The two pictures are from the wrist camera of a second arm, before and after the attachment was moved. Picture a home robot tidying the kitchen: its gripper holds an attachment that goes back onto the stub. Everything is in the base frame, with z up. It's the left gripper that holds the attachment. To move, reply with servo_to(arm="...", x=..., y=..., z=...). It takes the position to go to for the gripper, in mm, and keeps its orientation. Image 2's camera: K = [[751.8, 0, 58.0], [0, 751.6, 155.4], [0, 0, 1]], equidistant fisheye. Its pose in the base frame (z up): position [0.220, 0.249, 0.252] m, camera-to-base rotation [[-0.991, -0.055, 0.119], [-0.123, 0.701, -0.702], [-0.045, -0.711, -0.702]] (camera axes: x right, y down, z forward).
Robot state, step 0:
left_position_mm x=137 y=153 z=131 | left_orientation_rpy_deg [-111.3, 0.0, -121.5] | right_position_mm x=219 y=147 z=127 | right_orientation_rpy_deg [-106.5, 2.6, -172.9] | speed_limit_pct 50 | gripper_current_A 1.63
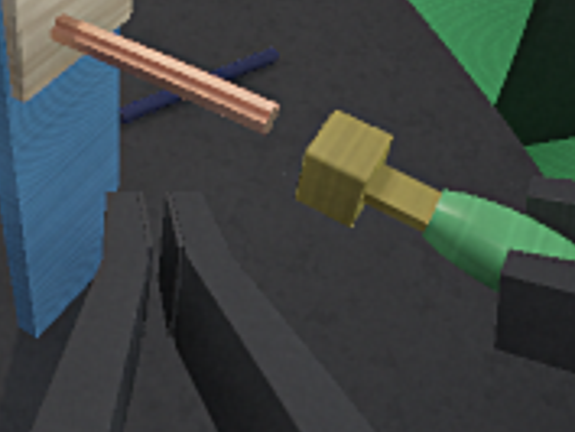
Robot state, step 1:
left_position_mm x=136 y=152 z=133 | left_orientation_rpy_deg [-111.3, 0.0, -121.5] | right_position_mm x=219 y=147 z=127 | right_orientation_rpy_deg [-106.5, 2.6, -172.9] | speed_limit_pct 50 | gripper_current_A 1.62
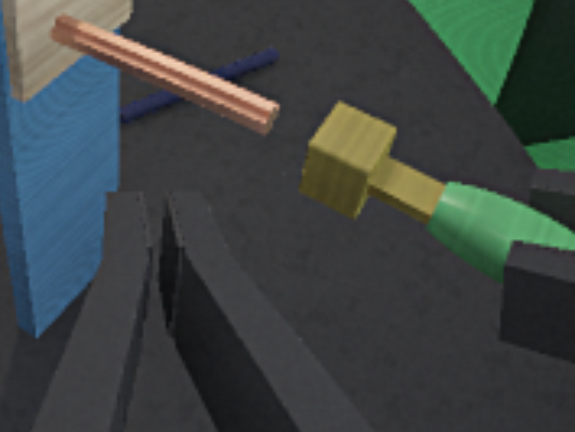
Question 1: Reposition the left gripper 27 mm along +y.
servo_to(arm="left", x=136, y=179, z=133)
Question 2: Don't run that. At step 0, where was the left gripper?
x=137 y=153 z=131
